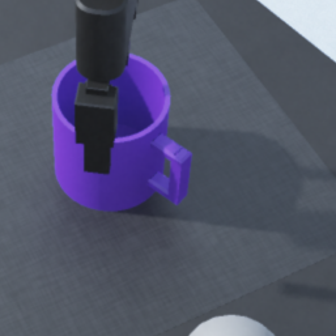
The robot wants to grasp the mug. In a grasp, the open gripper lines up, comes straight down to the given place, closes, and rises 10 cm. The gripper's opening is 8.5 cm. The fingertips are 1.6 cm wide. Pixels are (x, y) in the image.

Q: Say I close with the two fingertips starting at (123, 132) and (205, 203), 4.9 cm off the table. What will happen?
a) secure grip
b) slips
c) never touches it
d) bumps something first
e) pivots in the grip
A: a
